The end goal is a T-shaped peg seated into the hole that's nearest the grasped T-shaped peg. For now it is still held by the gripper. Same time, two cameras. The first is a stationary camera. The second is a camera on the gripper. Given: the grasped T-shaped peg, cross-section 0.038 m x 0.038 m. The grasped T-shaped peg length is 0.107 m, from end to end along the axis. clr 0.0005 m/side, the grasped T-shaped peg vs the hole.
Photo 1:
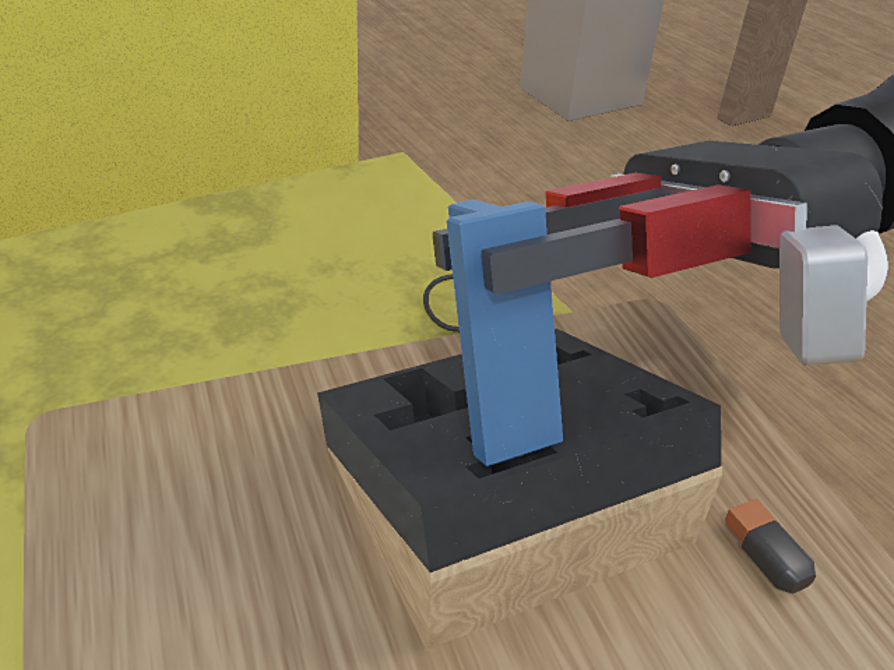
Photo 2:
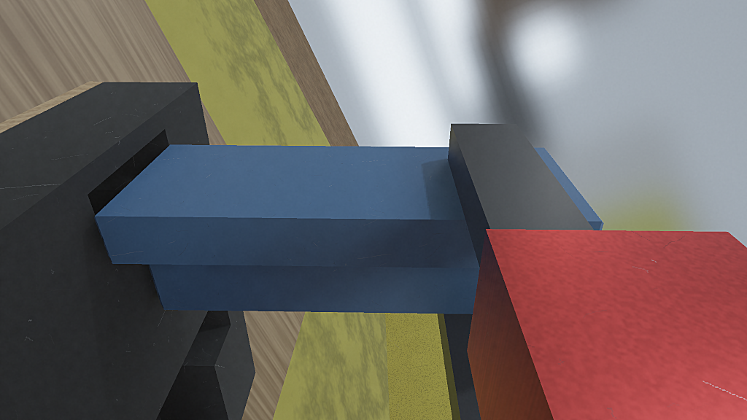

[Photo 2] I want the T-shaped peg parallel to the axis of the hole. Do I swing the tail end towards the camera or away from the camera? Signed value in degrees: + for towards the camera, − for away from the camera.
0

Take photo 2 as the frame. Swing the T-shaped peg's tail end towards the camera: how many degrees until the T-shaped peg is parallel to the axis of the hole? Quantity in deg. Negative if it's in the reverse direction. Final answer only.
0
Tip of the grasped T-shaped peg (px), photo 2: (152, 239)
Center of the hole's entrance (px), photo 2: (151, 222)
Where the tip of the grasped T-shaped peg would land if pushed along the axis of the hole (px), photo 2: (145, 239)

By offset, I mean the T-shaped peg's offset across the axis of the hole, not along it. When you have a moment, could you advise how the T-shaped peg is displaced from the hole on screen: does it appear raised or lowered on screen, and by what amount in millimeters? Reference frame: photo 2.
Lowered, 4.5 mm

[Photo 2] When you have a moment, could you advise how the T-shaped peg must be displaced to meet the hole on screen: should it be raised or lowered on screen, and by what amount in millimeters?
Raised, 4.5 mm
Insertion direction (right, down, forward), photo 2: [-1.00, -0.01, 0.01]
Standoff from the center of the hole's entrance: 2.0 mm
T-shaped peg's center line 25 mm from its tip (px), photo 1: (499, 389)

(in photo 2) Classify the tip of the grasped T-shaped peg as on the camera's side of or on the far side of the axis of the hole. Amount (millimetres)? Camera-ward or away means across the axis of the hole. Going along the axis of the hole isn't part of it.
2.9 mm to the camera's side

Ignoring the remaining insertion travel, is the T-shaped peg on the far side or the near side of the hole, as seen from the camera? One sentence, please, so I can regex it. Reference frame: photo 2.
It is on the near side.
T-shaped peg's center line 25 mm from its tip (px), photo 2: (246, 240)
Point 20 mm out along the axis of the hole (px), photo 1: (493, 408)
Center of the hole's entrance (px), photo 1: (498, 448)
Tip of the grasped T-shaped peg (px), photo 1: (505, 440)
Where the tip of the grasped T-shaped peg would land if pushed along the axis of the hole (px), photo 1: (505, 443)

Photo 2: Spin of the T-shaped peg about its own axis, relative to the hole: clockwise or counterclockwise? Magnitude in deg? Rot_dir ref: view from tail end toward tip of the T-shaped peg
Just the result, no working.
0°

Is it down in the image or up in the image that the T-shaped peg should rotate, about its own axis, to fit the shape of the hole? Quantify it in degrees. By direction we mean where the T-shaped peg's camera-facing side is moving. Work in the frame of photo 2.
0°
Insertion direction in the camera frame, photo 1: [0.11, 0.94, 0.33]
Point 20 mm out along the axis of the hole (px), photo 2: (224, 223)

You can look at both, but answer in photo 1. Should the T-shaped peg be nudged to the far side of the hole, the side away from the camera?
No

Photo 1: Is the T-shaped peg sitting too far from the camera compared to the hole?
Yes
